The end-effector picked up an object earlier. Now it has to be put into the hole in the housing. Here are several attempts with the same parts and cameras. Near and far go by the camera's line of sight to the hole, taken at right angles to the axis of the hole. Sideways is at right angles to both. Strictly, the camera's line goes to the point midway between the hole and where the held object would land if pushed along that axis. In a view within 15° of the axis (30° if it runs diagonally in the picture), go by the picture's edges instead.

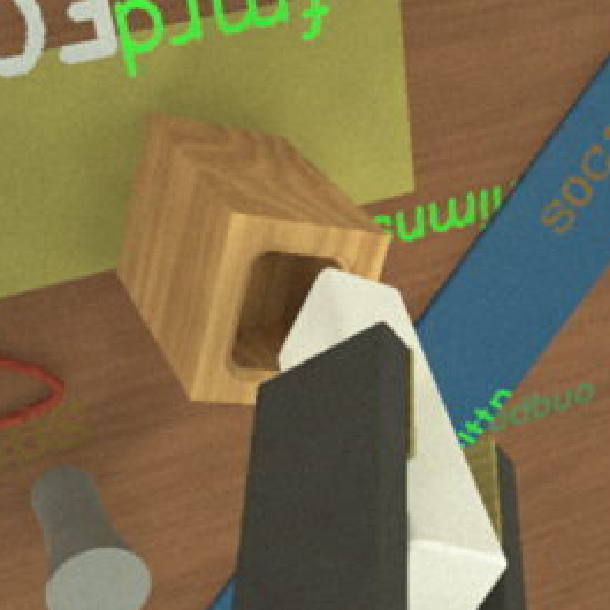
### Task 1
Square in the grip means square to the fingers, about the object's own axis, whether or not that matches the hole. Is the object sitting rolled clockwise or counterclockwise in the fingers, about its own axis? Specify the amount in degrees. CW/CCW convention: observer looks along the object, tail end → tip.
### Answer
29° counterclockwise
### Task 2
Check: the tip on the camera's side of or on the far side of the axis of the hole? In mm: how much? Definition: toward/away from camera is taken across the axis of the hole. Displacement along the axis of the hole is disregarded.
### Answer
3 mm to the camera's side
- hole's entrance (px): (290, 317)

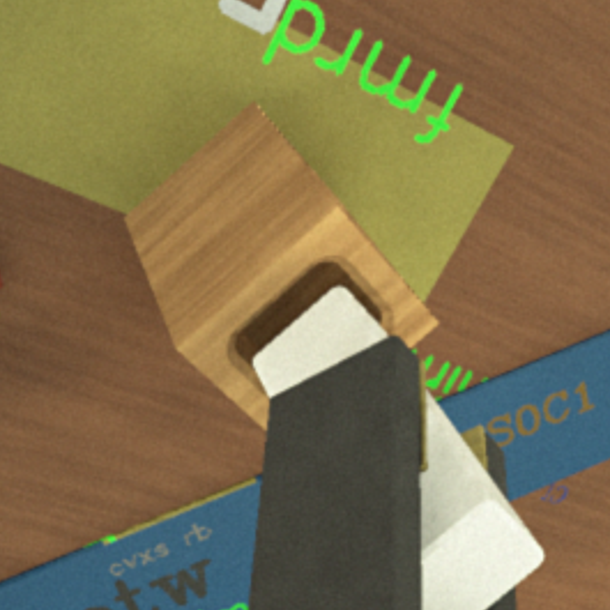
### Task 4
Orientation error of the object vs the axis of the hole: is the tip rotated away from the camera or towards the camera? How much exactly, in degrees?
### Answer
0°
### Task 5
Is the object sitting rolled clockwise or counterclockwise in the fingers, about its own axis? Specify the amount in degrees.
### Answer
0°
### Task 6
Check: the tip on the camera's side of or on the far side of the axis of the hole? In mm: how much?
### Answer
0 mm
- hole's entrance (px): (312, 335)

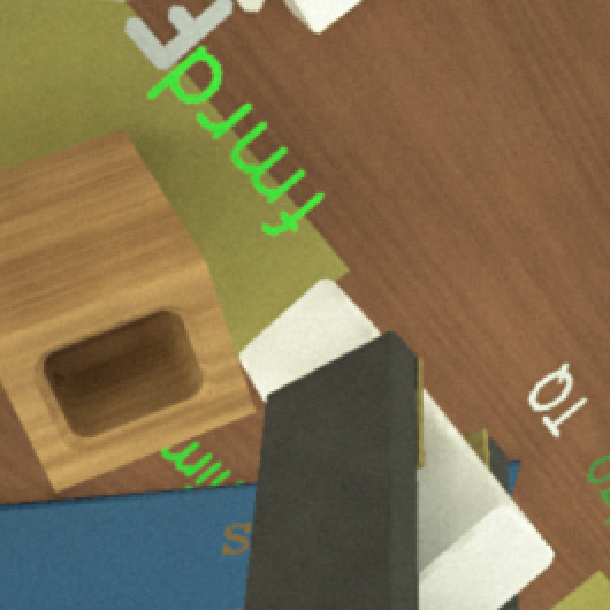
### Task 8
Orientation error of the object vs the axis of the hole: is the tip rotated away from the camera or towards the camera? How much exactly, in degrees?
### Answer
0°
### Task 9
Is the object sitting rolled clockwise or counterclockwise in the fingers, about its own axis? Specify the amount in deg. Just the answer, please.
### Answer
0°
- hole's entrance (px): (128, 380)

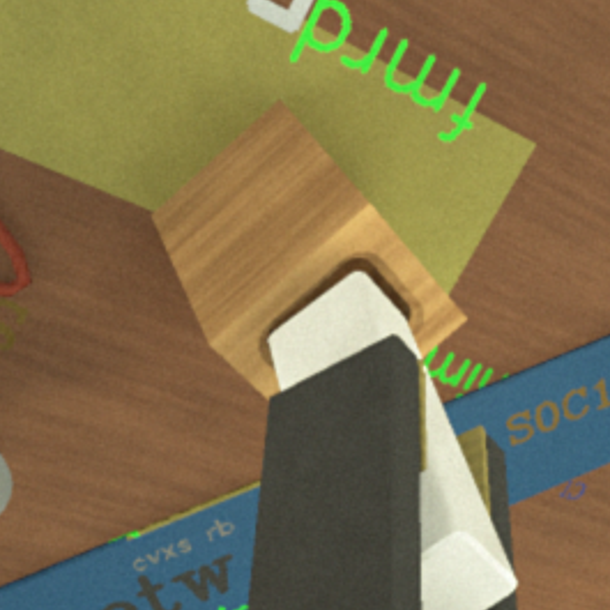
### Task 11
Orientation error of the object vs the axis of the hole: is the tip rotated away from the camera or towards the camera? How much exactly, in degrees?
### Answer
2° towards
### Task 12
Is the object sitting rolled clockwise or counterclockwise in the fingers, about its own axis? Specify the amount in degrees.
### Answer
0°
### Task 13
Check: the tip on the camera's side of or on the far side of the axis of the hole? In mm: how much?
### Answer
3 mm to the camera's side
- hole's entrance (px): (342, 331)

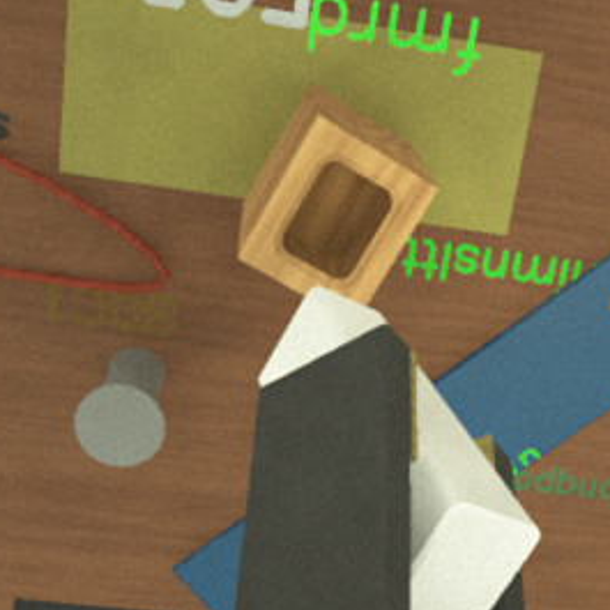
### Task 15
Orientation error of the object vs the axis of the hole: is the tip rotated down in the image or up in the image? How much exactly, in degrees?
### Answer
9° up
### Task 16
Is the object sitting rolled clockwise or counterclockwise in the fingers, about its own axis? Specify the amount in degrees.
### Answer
21° counterclockwise
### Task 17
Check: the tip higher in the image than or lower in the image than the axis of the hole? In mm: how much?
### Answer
5 mm lower
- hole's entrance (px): (337, 223)

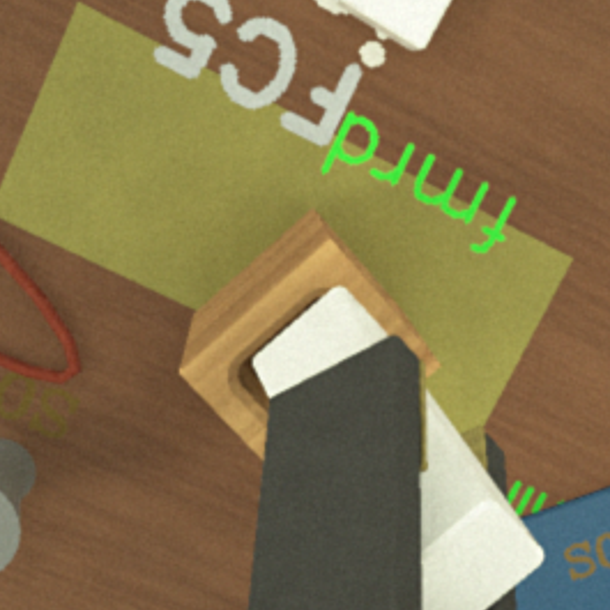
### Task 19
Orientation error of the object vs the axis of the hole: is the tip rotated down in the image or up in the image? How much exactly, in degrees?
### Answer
16° up
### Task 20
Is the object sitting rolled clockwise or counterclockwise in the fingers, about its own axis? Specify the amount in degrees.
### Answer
0°
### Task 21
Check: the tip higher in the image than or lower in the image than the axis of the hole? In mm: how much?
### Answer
5 mm higher
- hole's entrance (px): (311, 369)

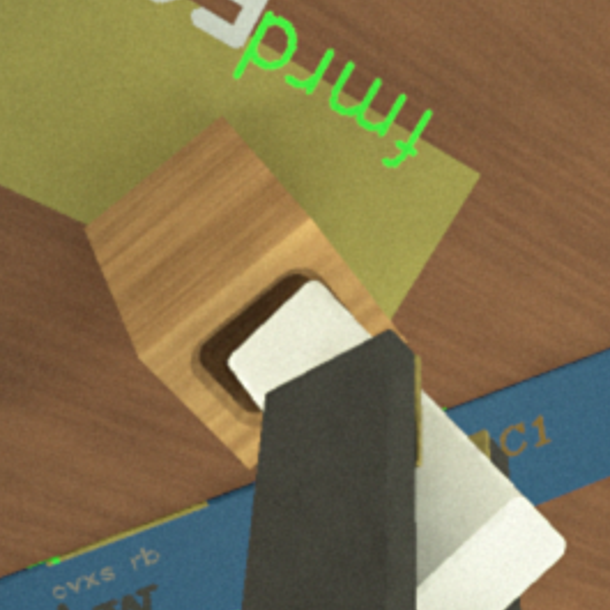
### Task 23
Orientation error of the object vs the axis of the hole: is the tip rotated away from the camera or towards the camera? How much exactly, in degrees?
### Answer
6° towards
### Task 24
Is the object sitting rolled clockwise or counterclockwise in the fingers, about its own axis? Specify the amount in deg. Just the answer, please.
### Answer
0°
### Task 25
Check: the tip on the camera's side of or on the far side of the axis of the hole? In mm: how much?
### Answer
1 mm to the camera's side
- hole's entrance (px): (278, 349)

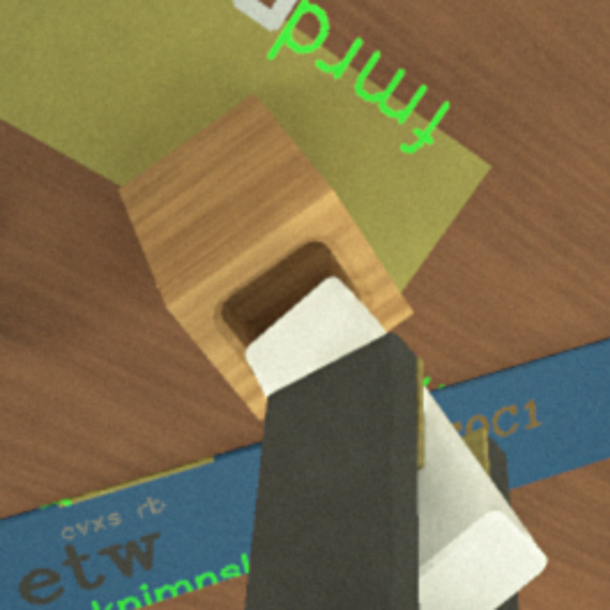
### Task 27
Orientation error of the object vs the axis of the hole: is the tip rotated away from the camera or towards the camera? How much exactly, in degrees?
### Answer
4° towards
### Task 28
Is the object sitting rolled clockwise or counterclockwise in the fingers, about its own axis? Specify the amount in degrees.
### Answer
0°
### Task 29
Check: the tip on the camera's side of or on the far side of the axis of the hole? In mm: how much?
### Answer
4 mm to the camera's side
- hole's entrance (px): (294, 310)
